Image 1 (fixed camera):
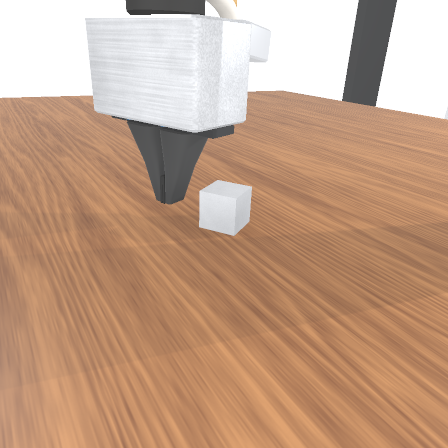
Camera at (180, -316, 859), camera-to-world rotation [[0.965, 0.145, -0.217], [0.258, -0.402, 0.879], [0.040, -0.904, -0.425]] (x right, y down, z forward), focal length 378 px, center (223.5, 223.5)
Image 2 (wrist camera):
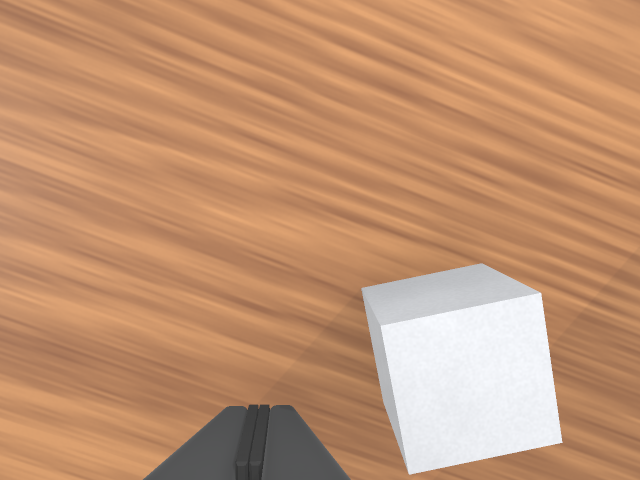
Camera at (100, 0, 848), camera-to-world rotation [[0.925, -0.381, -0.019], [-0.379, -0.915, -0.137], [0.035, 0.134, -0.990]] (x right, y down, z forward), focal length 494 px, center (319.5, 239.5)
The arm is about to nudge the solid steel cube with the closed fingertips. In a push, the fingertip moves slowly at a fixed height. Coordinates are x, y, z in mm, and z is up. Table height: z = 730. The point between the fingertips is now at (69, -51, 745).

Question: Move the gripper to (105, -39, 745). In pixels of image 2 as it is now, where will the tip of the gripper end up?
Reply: (393, 330)

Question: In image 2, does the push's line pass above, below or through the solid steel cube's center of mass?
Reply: Above it

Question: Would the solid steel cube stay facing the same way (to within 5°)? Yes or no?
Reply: No
